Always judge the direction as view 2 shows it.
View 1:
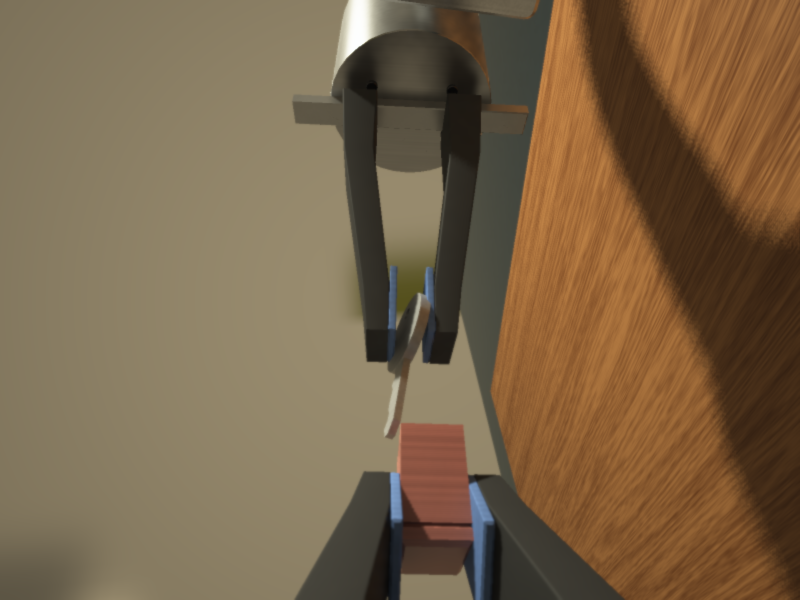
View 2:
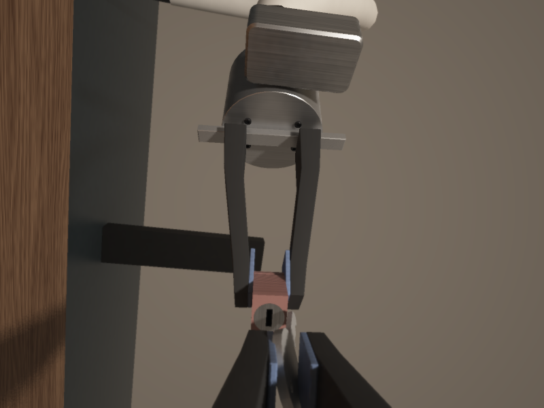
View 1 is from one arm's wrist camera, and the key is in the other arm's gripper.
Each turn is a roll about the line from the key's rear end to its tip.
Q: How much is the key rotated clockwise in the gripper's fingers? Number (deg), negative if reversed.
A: -19
